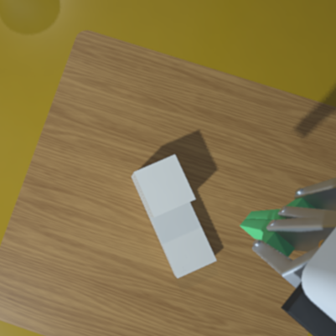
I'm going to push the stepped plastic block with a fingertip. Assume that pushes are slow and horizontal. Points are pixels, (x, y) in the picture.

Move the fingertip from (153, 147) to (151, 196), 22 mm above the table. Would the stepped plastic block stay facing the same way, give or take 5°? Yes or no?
No
